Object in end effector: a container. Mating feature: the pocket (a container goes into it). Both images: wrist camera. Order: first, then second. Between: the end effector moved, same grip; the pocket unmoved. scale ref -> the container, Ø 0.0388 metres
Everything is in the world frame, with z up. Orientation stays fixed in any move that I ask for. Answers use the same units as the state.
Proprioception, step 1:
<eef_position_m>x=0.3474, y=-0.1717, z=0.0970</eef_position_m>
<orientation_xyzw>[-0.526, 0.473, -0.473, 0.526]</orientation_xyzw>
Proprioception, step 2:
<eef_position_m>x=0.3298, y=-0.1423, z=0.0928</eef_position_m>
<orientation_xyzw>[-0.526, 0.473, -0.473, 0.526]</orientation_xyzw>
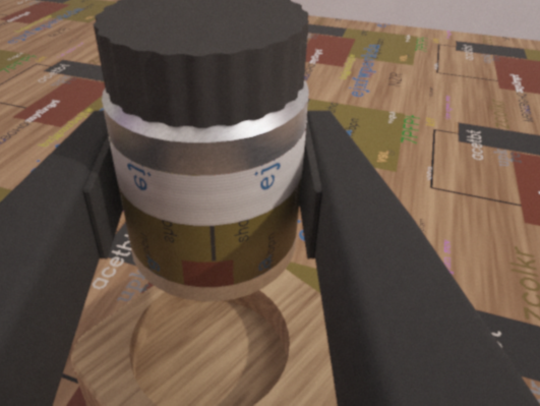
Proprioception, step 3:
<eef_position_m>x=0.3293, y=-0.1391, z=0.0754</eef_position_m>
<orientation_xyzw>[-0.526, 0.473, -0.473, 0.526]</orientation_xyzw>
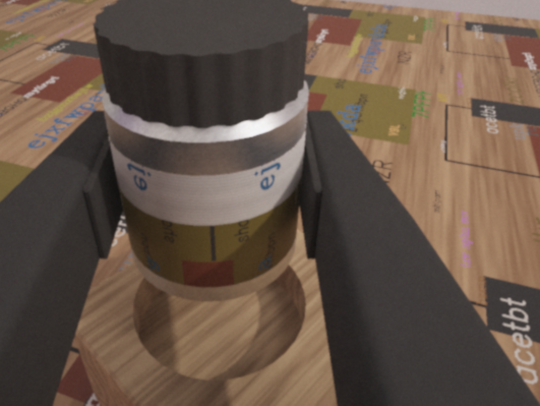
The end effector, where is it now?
x=0.3293, y=-0.1391, z=0.0754

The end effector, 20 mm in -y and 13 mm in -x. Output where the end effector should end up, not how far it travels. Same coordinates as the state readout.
x=0.3163, y=-0.1591, z=0.0754

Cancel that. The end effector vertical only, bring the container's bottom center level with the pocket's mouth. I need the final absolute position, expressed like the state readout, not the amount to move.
x=0.3293, y=-0.1391, z=0.0547
